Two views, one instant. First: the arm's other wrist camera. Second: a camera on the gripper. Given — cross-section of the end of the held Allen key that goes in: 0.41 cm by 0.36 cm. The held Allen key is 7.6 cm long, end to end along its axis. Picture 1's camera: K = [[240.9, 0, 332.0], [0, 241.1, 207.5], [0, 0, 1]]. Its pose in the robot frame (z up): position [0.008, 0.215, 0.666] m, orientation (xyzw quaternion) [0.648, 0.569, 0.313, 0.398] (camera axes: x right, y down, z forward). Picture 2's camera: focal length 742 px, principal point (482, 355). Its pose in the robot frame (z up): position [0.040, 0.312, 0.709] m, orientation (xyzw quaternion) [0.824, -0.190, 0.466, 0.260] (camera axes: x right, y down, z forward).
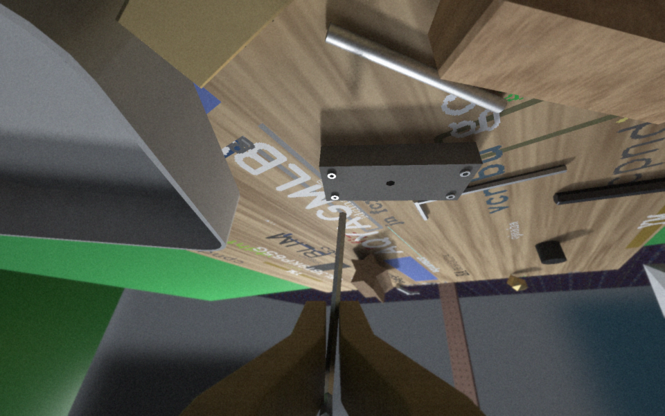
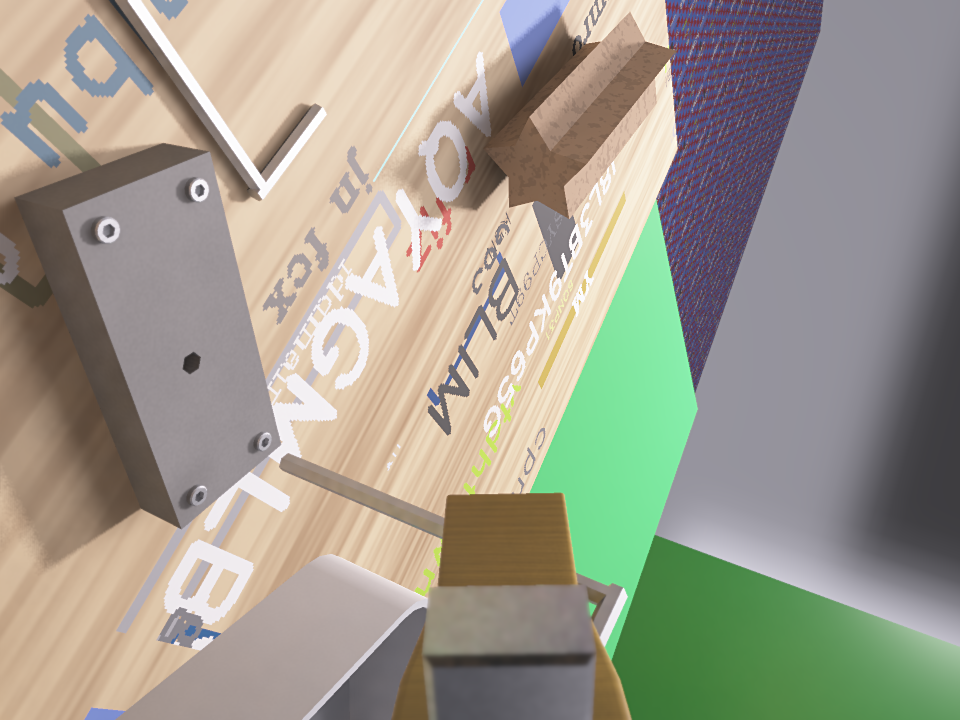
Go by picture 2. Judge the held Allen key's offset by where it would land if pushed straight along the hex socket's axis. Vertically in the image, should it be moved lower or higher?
Higher

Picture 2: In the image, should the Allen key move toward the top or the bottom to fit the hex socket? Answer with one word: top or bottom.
top

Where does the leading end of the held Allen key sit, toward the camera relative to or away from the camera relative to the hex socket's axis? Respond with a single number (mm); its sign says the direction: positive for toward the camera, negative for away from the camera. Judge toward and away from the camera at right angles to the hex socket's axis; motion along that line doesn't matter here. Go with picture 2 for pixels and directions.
-21.1

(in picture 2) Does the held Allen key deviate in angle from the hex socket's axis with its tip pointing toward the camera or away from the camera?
Toward

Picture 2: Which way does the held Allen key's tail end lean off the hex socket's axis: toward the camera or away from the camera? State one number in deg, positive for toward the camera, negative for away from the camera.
-4

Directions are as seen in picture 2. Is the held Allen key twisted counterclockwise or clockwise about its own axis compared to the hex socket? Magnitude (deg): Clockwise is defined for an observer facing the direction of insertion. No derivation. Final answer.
5° clockwise

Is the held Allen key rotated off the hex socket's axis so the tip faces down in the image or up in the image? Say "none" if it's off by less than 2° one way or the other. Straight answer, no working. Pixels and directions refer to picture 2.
none

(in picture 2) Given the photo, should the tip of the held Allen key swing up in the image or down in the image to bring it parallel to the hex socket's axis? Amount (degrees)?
0°
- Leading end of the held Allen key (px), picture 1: (342, 213)
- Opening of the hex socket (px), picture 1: (390, 183)
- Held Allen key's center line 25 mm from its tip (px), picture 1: (338, 263)
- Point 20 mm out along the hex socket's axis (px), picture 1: (393, 219)
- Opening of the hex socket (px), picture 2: (191, 363)
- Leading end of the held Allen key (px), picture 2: (284, 461)
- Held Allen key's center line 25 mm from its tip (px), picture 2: (382, 502)
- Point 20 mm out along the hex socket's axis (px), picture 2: (265, 390)
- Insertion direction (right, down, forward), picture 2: [-0.87, -0.25, 0.43]
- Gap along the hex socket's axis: 14.8 mm
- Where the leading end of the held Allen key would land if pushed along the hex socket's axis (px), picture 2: (234, 440)
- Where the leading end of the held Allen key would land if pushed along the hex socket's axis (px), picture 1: (343, 188)
